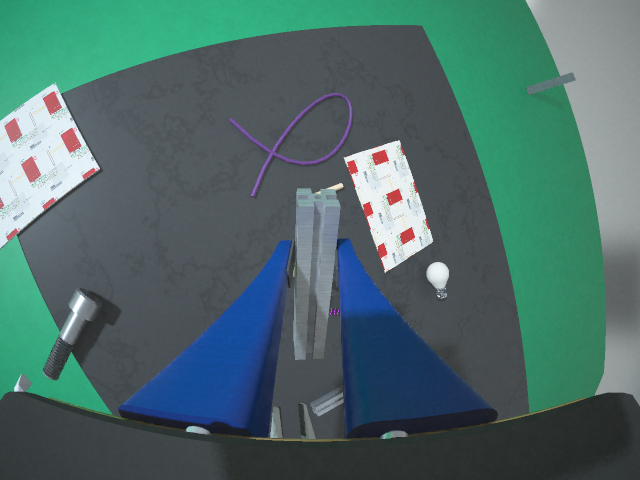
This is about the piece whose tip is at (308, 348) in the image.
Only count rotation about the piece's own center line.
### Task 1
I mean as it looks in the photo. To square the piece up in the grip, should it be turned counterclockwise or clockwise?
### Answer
clockwise

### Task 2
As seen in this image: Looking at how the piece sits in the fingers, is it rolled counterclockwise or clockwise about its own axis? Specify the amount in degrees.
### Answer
7° counterclockwise
